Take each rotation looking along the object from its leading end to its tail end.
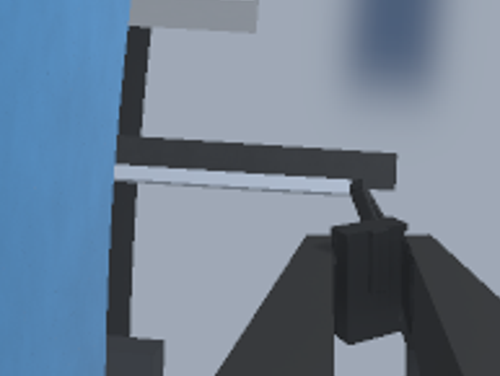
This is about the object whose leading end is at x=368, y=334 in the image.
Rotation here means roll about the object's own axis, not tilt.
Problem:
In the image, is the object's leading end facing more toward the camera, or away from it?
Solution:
away
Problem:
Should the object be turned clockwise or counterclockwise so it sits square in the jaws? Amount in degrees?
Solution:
30° counterclockwise
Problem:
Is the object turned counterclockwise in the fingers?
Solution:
no
